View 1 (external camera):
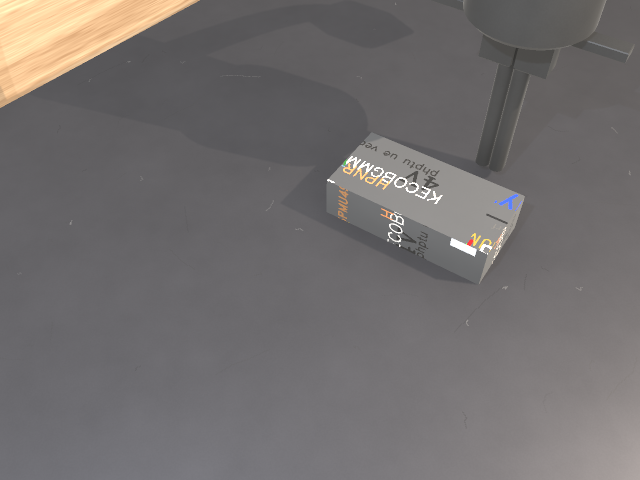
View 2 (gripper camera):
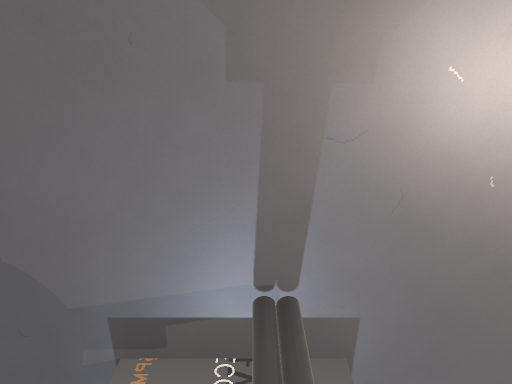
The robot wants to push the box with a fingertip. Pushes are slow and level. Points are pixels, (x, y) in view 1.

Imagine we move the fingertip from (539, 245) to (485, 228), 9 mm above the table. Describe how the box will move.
It slides along with almost no turn.
